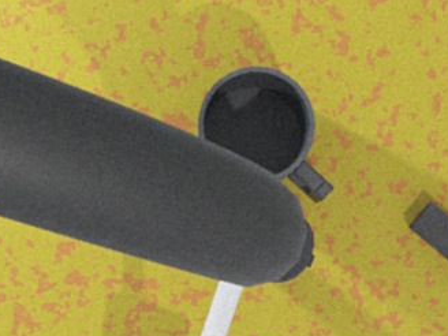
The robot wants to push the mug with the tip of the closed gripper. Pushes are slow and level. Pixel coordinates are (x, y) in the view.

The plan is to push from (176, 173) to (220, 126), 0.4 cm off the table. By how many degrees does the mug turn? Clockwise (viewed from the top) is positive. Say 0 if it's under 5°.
21
